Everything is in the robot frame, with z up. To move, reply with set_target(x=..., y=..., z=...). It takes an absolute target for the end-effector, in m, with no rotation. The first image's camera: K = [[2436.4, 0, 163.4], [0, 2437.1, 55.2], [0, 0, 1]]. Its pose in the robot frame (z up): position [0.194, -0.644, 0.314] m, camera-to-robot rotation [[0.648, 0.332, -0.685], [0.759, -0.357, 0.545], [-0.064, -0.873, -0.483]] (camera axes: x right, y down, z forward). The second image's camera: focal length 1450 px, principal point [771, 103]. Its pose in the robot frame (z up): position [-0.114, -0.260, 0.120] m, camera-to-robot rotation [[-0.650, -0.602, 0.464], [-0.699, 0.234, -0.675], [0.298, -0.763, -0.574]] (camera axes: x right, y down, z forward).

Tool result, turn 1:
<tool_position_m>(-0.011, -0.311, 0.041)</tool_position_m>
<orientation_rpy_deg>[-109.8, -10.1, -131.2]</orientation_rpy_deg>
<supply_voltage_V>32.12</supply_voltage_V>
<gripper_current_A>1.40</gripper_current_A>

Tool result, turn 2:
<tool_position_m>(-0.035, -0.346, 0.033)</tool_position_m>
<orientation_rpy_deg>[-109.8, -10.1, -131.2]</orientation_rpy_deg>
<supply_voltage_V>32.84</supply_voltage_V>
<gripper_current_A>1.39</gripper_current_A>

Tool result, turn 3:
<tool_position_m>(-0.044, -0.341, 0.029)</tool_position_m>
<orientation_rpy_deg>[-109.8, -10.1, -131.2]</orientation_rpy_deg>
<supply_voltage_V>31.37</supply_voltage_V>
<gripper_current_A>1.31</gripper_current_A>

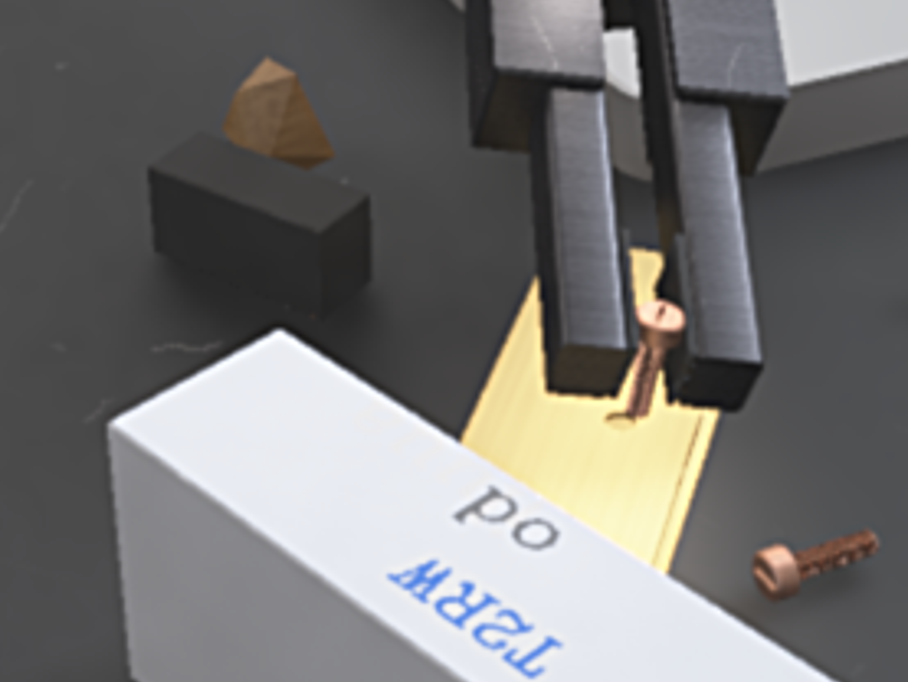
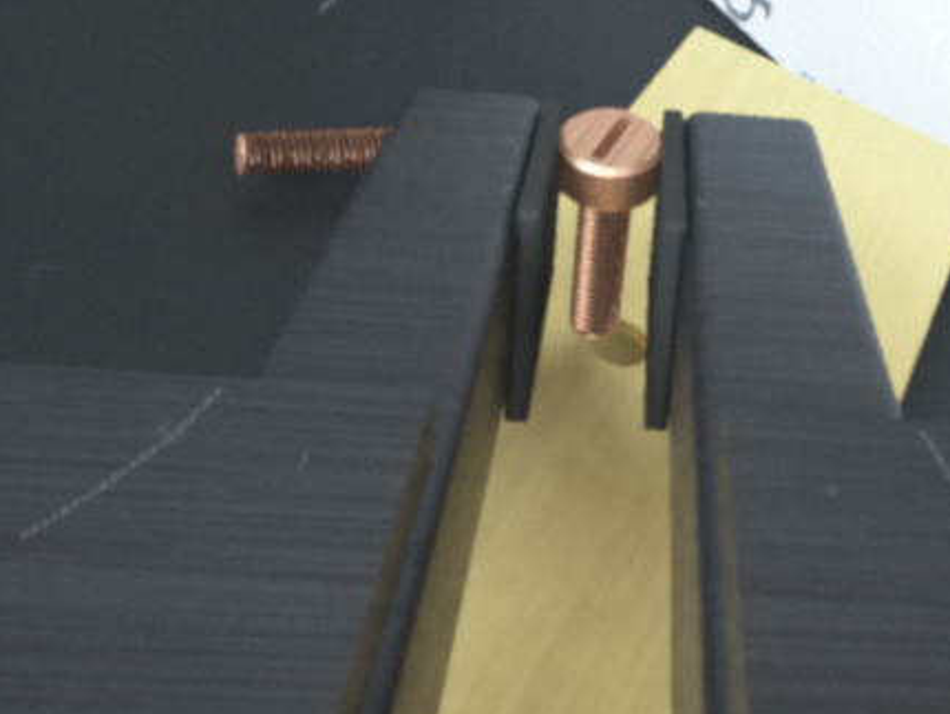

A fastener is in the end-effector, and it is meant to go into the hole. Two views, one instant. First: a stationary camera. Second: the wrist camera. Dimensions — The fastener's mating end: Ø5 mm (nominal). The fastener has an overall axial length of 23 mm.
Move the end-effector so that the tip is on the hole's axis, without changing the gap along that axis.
set_target(x=-0.046, y=-0.343, z=0.029)
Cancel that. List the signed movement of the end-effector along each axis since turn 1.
(-0.033, -0.030, -0.012)
